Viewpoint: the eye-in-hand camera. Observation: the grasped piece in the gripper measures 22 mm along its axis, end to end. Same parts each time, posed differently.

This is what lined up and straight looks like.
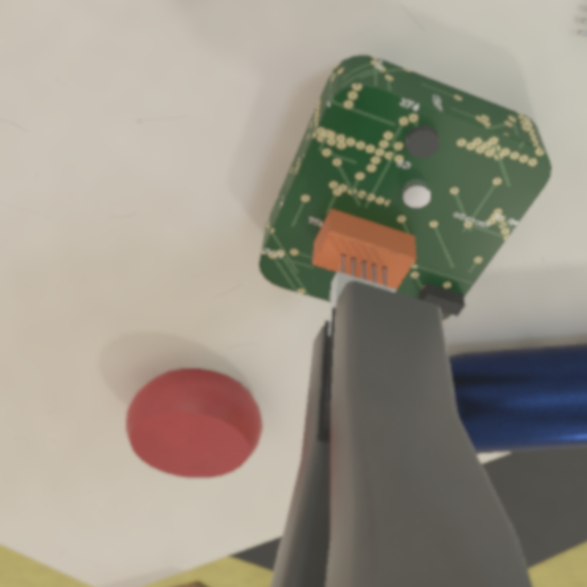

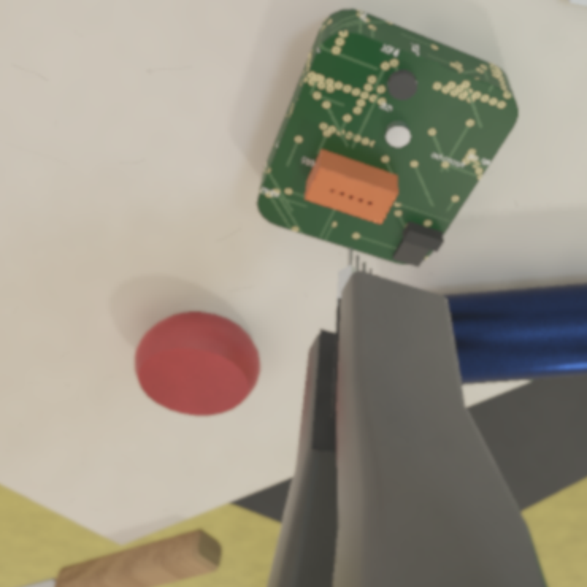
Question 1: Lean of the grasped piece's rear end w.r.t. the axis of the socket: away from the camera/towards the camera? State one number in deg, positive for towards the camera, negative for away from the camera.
0

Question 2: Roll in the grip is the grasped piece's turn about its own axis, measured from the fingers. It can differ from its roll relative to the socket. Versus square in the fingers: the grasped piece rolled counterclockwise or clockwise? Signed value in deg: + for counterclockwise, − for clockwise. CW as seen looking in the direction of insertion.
-31

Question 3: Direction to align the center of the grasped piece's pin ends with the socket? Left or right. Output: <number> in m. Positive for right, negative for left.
-0.0034

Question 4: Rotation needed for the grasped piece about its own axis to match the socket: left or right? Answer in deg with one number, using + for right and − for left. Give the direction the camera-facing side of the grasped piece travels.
-31
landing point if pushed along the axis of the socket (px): (364, 201)
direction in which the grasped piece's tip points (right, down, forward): [0.01, -0.62, 0.79]

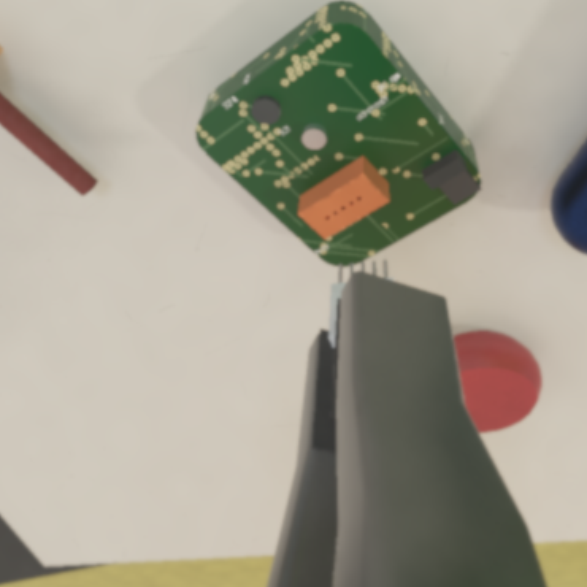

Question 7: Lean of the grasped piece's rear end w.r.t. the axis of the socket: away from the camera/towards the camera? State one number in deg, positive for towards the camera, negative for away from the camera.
1

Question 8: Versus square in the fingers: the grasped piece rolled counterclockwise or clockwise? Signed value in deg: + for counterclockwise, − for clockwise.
30

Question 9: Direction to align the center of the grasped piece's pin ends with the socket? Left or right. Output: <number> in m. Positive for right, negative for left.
-0.0050

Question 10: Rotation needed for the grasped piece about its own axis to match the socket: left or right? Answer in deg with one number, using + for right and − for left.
-30
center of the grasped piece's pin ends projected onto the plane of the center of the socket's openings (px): (363, 204)
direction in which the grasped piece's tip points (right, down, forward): [-0.02, -0.60, 0.80]

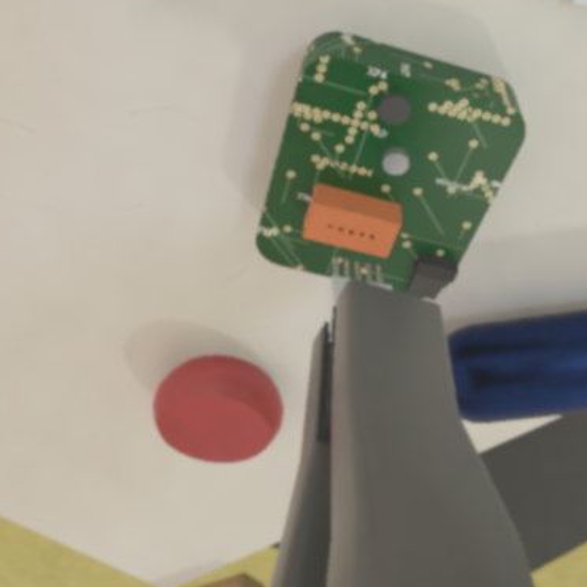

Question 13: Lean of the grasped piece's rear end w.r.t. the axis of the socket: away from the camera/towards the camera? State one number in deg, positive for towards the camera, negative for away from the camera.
-1

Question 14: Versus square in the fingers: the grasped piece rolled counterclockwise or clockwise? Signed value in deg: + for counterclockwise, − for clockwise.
4

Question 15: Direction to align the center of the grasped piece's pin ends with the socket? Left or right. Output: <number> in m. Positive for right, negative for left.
-0.0017

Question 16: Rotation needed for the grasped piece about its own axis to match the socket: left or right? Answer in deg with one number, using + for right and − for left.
-1
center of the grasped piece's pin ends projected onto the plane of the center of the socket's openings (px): (358, 238)
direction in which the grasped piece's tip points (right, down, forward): [-0.09, -0.62, 0.78]

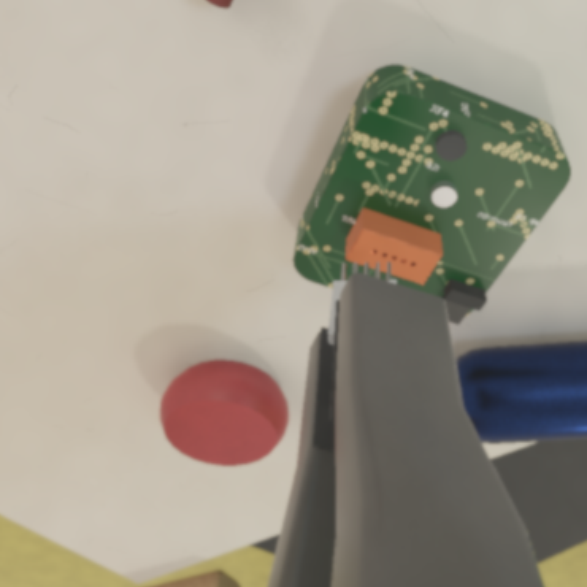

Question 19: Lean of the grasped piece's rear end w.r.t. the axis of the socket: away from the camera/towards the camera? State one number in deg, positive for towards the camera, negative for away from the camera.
1

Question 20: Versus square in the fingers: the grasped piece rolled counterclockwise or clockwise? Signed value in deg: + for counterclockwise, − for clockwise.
26

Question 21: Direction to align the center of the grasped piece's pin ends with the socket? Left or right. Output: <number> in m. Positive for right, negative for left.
0.0064

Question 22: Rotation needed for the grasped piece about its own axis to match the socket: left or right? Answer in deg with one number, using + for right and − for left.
26
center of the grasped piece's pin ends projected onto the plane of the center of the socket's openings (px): (367, 239)
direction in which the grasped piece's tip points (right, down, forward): [0.04, -0.60, 0.80]

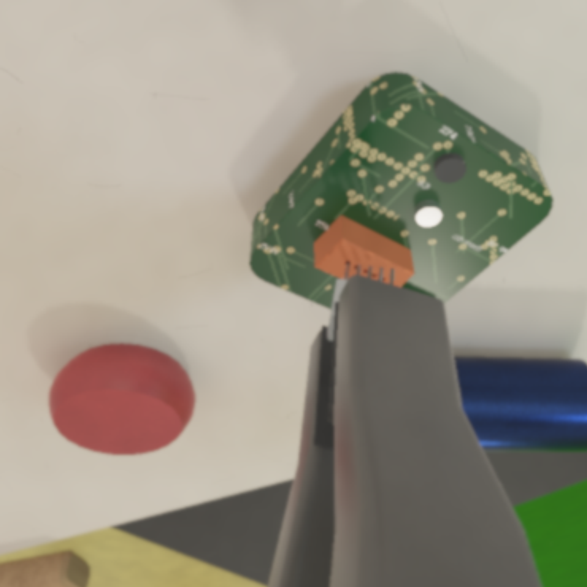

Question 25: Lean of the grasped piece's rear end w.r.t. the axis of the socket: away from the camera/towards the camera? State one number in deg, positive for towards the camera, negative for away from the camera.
8

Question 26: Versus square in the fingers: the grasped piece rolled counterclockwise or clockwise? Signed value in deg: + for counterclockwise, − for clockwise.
18

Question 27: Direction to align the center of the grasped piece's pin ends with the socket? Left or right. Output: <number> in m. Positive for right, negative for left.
-0.0012

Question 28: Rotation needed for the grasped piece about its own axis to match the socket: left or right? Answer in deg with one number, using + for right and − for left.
33
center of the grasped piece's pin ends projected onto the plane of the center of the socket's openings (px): (369, 263)
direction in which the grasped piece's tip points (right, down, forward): [0.08, -0.55, 0.83]

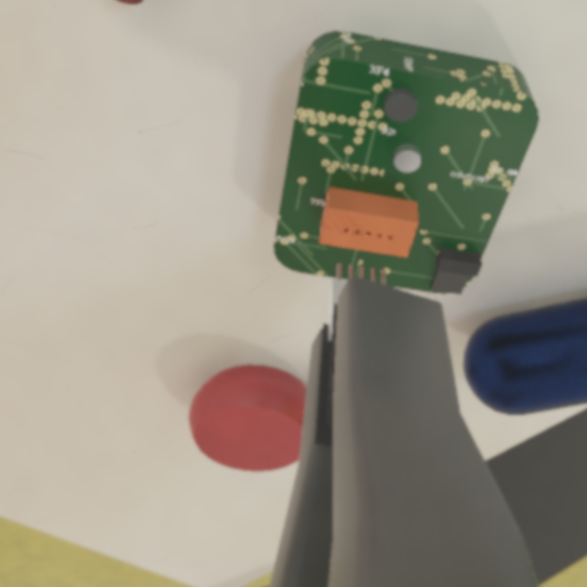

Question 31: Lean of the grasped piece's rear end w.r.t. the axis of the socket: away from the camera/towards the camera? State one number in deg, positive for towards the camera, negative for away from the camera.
5

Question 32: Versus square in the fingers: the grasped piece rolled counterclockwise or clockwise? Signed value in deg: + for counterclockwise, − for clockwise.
11

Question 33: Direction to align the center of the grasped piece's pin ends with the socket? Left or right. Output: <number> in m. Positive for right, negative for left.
0.0015

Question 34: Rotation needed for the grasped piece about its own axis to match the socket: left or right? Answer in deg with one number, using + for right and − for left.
0
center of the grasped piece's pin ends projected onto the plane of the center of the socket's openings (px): (361, 251)
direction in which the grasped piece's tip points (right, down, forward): [-0.03, -0.55, 0.84]
